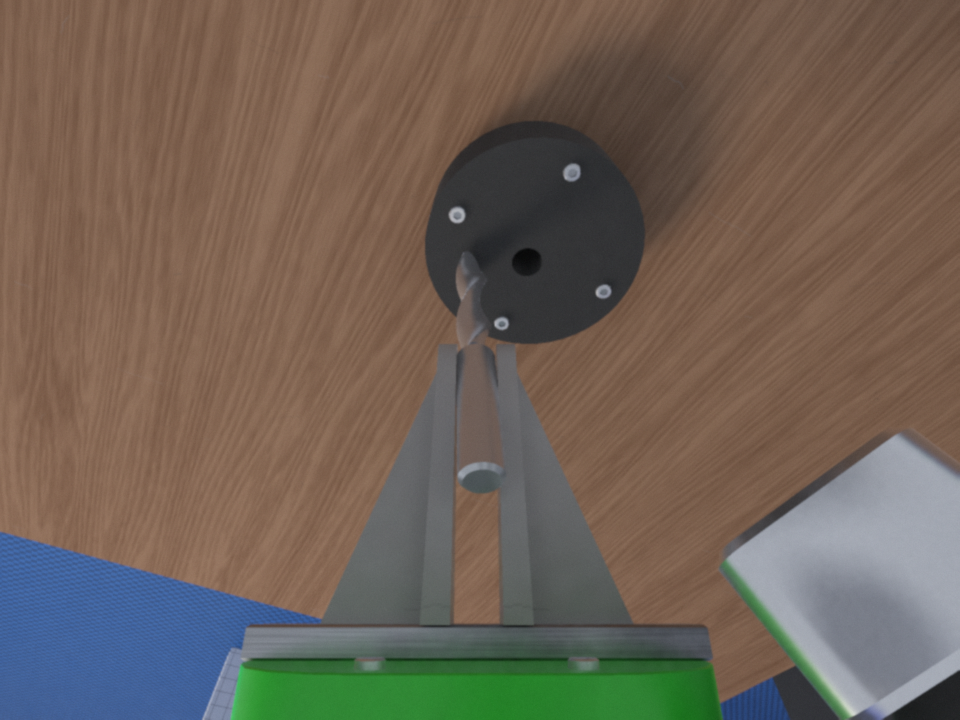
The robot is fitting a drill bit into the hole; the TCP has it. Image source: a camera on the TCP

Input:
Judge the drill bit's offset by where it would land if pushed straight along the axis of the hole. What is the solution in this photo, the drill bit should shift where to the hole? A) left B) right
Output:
B
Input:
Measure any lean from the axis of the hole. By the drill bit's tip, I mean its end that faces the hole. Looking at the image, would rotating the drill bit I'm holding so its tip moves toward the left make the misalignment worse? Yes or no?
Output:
Yes
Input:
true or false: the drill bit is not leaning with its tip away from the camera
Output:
true
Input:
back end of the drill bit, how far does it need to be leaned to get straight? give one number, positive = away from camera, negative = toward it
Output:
-5°
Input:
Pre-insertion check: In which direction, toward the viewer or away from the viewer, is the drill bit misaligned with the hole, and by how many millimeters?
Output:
Toward the viewer, 1.4 mm
